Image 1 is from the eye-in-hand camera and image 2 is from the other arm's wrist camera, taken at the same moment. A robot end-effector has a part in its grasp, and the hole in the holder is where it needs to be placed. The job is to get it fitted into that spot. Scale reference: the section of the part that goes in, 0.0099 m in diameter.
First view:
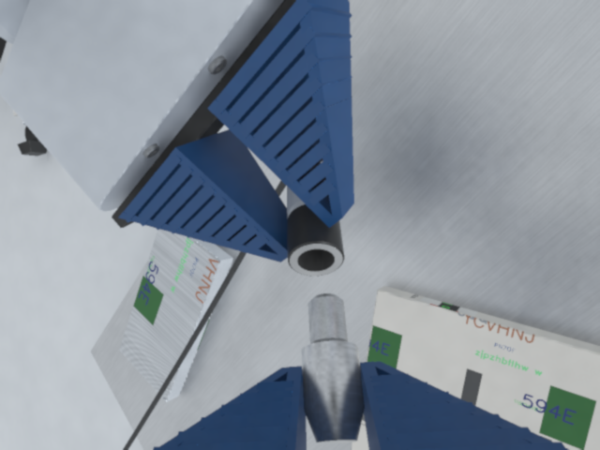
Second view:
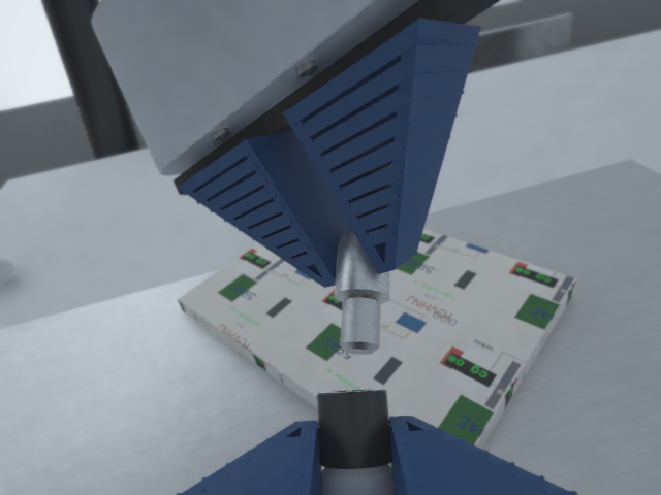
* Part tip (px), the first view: (325, 298)
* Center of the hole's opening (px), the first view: (316, 260)
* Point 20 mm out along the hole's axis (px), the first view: (320, 324)
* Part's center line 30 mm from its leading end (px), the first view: (334, 417)
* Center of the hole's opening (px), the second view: (351, 390)
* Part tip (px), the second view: (359, 351)
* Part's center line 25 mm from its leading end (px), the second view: (363, 258)
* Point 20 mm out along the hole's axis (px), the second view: (346, 305)
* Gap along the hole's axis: 9 mm
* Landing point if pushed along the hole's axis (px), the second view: (362, 389)
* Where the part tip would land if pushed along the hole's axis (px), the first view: (323, 271)
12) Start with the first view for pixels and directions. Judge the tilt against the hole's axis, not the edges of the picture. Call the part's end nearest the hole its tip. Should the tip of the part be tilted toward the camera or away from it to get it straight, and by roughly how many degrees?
Away from the camera, 10°
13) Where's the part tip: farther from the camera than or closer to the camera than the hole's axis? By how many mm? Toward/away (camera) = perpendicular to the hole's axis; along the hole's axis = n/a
Farther, 6 mm
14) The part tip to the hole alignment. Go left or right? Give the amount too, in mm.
Left, 2 mm
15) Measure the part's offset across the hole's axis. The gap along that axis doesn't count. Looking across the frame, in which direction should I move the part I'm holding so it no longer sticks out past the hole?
To the left.
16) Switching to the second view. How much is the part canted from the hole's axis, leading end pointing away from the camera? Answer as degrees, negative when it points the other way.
-7
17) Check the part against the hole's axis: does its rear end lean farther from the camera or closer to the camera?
Farther
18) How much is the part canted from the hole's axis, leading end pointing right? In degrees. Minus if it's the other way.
-7
